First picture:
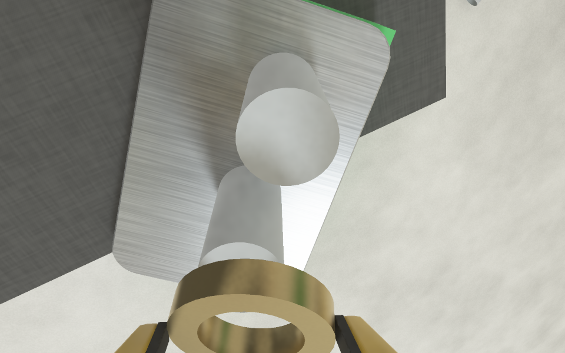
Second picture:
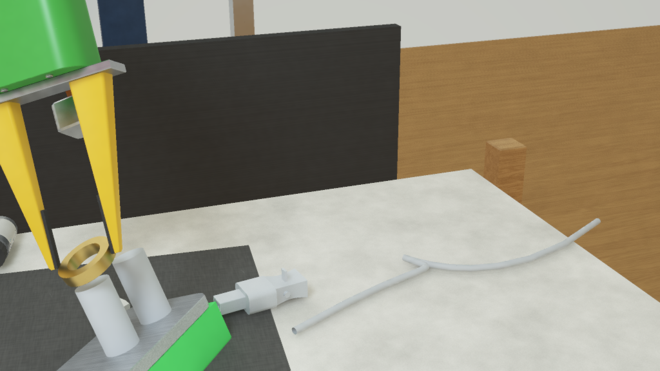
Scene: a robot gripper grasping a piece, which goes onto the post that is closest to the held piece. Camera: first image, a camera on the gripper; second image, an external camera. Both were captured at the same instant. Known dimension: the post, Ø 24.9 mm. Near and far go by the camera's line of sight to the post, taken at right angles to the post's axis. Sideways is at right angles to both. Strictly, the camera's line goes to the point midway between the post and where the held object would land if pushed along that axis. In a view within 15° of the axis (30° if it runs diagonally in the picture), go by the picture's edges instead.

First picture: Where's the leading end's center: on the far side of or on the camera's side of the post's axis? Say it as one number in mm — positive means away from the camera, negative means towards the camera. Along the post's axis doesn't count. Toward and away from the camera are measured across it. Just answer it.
-1.9
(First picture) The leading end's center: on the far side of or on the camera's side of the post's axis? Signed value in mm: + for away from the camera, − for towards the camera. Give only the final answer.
-1.9
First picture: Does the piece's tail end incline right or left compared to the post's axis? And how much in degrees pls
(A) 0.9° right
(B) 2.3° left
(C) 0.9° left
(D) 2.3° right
B
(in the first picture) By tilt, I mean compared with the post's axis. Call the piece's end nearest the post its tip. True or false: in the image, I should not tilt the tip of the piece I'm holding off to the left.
False
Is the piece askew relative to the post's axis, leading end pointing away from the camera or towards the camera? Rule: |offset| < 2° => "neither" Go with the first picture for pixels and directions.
towards
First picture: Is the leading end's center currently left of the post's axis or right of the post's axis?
right
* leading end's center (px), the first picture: (254, 304)
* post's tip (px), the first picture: (240, 279)
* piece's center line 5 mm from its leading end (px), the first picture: (252, 322)
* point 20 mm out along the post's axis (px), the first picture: (234, 334)
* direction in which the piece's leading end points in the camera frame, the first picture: [0.05, -0.68, 0.73]
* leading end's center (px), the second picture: (91, 265)
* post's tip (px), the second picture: (91, 283)
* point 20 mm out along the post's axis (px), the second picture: (79, 257)
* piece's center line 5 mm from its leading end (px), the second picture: (86, 260)
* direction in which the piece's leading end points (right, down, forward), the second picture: [0.42, 0.75, 0.51]
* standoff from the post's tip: 11.7 mm
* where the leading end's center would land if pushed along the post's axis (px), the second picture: (98, 280)
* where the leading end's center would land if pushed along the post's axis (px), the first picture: (256, 274)
